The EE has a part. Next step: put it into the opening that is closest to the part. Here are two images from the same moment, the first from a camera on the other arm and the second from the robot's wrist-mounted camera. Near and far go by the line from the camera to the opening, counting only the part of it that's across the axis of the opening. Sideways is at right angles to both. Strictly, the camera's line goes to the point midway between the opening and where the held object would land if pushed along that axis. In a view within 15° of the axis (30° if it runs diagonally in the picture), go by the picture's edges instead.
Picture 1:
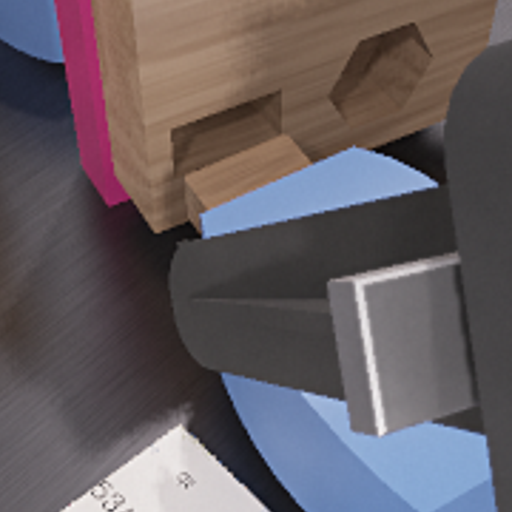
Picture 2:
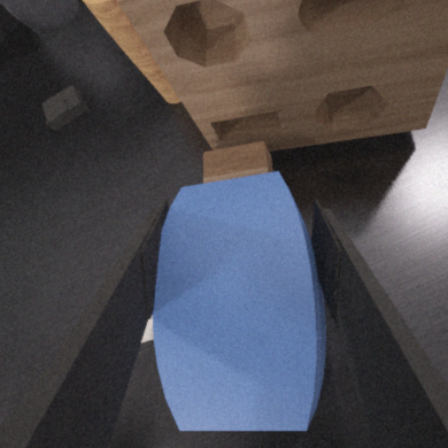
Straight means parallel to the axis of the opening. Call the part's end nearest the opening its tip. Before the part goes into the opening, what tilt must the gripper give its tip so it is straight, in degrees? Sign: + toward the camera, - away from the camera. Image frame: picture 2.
-3.0°
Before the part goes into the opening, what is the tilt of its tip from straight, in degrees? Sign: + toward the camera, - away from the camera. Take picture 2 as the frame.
+3.0°
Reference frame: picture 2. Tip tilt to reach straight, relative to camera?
3.0° away from the camera.
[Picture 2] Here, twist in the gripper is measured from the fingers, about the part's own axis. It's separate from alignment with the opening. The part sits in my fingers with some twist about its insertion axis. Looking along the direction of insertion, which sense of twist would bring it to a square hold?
Clockwise
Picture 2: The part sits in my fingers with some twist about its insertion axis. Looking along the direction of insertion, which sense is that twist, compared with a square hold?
Counterclockwise
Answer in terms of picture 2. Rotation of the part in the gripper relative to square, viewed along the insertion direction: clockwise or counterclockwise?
Counterclockwise
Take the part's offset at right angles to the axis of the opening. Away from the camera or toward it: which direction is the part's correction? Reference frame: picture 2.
Toward the camera.
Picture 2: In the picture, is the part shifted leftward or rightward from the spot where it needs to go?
It's shifted leftward.
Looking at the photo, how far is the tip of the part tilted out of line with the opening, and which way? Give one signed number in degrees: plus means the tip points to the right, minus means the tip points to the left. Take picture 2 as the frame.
-2.2°
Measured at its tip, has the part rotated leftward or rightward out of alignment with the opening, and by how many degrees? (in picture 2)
Leftward, 2.2°
